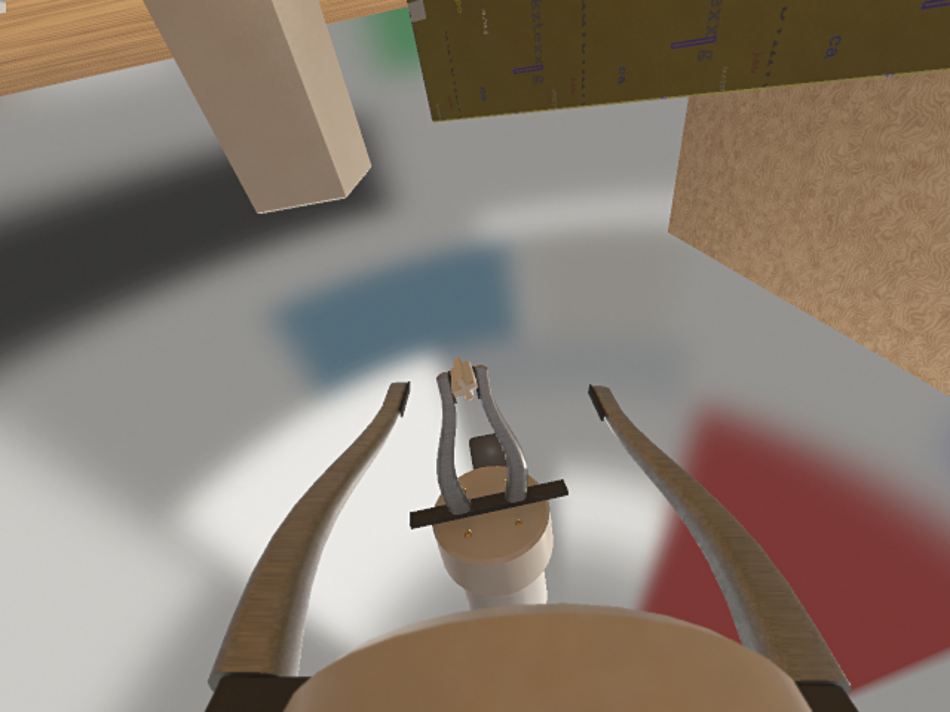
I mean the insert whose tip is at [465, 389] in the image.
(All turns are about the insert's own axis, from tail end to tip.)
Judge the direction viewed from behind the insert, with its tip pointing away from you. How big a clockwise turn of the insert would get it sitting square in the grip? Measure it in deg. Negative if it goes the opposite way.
-18
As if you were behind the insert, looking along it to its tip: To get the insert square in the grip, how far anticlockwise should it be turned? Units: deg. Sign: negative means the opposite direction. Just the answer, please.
18
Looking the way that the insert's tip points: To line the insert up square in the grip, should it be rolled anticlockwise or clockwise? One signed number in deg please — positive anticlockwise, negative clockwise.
18
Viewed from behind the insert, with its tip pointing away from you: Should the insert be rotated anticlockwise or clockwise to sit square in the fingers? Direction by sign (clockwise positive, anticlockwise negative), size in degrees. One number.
-18
